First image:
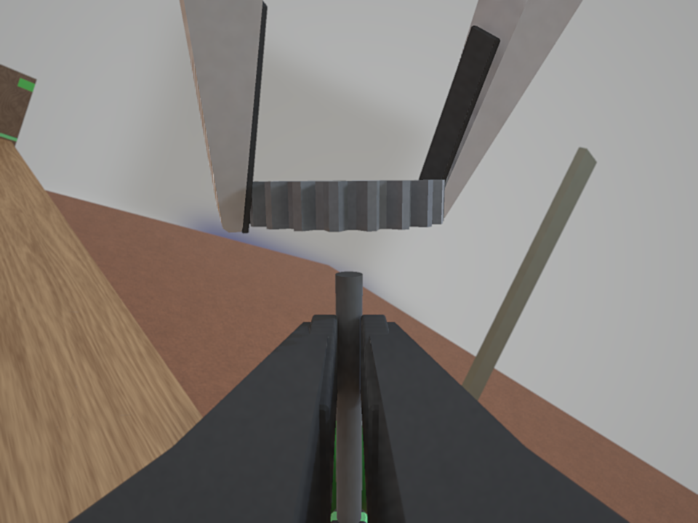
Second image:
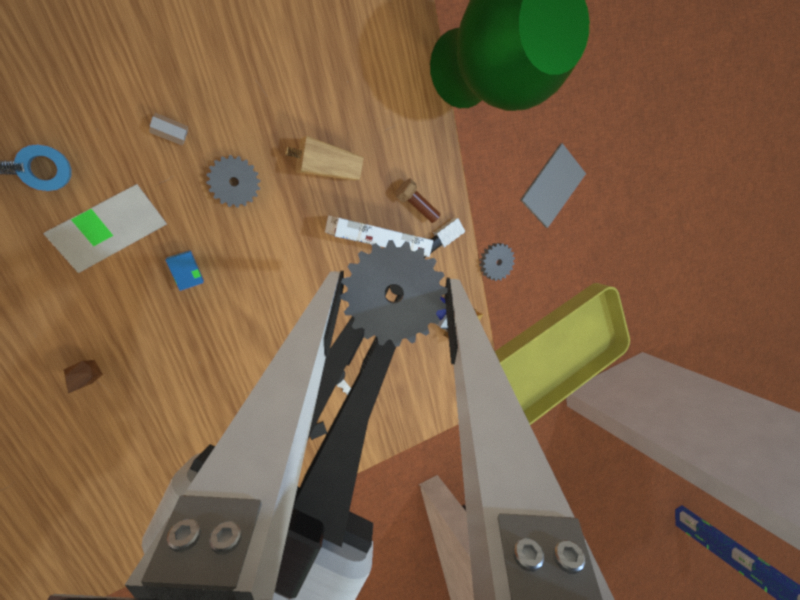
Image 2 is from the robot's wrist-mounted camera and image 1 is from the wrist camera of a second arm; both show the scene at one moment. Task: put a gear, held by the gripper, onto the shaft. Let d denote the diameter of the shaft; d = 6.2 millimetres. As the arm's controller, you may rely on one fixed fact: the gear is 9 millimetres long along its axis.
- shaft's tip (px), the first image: [348, 274]
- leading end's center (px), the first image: [345, 220]
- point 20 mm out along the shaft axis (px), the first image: [348, 184]
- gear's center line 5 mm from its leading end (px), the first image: [345, 197]
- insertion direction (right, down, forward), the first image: [0.00, 0.98, 0.18]
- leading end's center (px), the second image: [394, 292]
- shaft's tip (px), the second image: [397, 288]
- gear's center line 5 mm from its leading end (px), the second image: [394, 293]
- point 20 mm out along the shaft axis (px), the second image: [397, 291]
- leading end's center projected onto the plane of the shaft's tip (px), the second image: [394, 289]
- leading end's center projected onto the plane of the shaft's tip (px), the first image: [345, 275]

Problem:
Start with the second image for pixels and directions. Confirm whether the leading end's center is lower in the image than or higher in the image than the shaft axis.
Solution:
lower

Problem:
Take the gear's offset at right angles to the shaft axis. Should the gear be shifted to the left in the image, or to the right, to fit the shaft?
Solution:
It should be shifted to the right.
